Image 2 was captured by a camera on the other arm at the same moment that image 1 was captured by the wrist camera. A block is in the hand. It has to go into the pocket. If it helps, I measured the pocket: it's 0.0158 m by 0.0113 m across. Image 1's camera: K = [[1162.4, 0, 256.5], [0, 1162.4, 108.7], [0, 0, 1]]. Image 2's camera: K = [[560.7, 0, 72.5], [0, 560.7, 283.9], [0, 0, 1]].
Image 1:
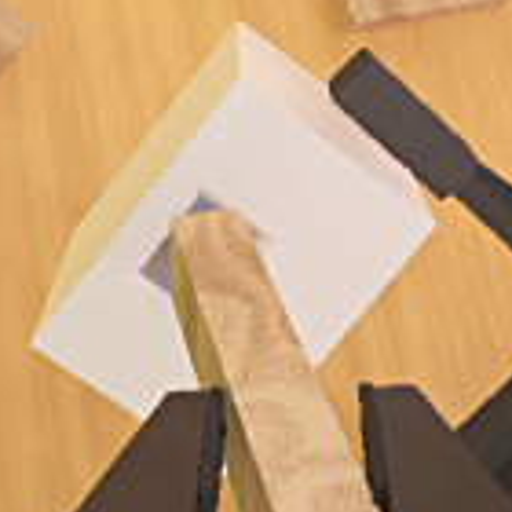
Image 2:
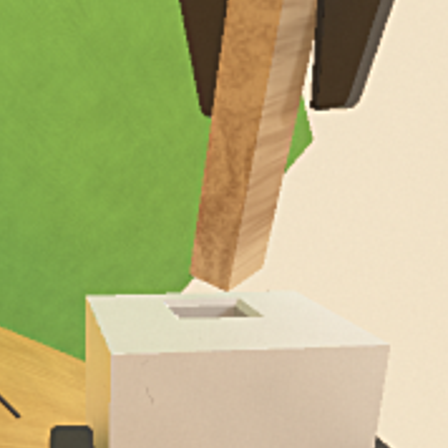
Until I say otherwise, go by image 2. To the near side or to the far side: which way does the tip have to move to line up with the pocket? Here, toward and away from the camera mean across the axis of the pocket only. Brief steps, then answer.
Image 2: tip at (226, 273), pocket at (210, 307)
Image 1: tip at (203, 253), pocket at (198, 258)
Let g be the gap along the axis, d the offset away from image 2's camera, and s the offset to the right in image 2
s ≈ 2.8 mm
In image 2 it looks 8.0 mm out along the axis: 0.96 g + 0.29 d = 8.0
In image 1 it looks -0.8 mm out along the axis: 0.36 g - 0.75 d - 0.56 s = -0.8
Solving: g = 7.5 mm, d = 2.6 mm
So: near side
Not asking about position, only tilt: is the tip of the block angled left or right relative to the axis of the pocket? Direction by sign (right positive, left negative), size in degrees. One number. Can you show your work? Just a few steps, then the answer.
Tip at (226, 273)
50 mm back along its center line: (270, 29)
If it were straight, that would be at (244, 30)
The difference has a component of 24.0 px right
At about 5.6 px/mm, that's 24.0 / 5.6 = 4.3 mm
Its tail end leans asin(4.3 / 50) = 5° that way, so its tip points left
So: -5
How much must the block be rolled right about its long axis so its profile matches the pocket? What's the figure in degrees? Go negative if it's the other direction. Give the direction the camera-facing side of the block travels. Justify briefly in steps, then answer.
Across its tip, its midline runs from (209, 265) to (243, 280)
Matched to the pocket, that would run from (220, 263) to (232, 283)
So it's rolled about 39° right
So: -39
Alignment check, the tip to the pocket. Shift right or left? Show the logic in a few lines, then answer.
Tip at (226, 273), pocket at (210, 307)
Gap along the axis ≈ 7.5 mm
Pushed straight in, it lands at (223, 305)
Its miss has a component of 13.0 px right
Scale that way ≈ 4.59 px/mm
Offset = 13.0 / 4.59 = 2.8 mm
So: left
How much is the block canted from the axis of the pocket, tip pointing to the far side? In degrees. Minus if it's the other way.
17
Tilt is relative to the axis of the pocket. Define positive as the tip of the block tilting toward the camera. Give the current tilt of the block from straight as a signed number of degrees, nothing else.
-17
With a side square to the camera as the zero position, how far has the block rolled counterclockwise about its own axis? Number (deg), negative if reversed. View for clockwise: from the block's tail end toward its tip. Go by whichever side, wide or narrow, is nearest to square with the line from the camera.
-27
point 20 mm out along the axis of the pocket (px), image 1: (194, 313)
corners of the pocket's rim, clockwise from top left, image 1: (199, 196), (260, 240), (197, 319), (136, 276)
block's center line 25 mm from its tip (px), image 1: (245, 361)
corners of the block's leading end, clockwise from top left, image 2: (192, 276), (225, 255), (258, 269), (226, 292)
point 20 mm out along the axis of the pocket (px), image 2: (216, 218)
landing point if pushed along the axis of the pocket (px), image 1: (205, 235)
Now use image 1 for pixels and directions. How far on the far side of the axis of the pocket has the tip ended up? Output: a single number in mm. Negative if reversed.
-3.8
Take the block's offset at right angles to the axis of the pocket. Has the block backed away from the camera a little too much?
No
